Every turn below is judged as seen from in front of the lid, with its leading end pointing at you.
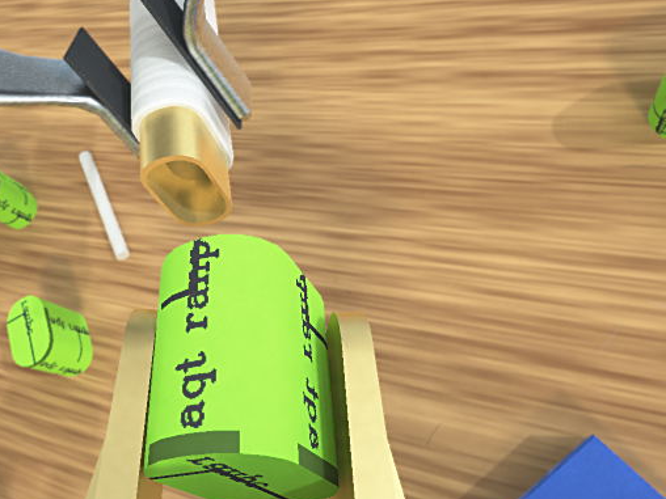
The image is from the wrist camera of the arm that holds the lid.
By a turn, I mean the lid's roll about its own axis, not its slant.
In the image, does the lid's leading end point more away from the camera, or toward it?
away

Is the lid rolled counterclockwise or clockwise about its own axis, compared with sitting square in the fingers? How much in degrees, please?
clockwise, 27 degrees

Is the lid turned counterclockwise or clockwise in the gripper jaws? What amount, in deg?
clockwise, 27 degrees
